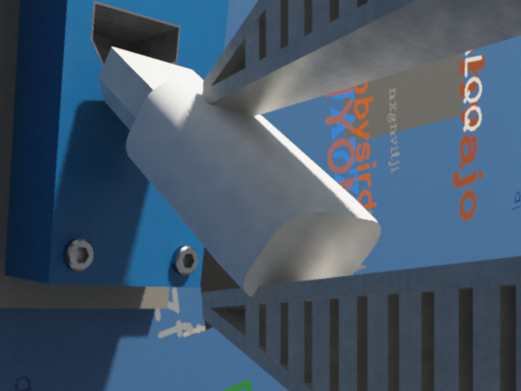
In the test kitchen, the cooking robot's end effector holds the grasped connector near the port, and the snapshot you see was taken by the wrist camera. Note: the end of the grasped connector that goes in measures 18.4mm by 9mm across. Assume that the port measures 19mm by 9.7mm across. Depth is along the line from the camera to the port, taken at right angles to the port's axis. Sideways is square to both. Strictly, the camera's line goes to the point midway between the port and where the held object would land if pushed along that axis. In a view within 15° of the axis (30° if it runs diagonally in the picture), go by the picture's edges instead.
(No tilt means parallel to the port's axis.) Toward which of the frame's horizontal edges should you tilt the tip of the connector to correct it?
Toward the bottom edge

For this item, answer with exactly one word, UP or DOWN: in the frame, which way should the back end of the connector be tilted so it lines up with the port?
UP

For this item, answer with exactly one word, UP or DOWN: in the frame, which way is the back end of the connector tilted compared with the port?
DOWN

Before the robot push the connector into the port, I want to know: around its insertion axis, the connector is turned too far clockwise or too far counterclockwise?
Too far clockwise

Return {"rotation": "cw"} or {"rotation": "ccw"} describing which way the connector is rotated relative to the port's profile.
{"rotation": "cw"}

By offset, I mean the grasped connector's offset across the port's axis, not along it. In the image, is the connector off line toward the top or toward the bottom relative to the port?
Toward the bottom

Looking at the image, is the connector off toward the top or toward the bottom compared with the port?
It's off toward the bottom of the image.
